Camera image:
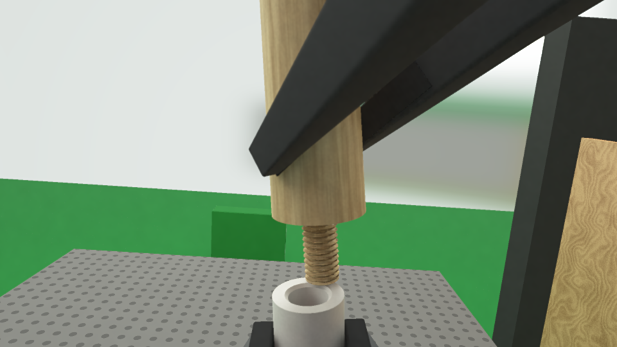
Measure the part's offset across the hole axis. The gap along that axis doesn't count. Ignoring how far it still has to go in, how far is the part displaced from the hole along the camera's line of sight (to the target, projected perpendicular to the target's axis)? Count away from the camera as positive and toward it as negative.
+8.1 mm
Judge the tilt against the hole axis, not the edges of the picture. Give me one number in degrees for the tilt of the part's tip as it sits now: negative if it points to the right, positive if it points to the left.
-2°
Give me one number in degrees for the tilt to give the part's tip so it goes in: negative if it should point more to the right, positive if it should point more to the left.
+2°
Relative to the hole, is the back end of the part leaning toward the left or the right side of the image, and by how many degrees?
Toward the left side, 2 degrees
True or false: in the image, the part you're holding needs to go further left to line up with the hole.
True
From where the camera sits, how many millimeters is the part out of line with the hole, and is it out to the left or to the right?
4.0 mm, to the right
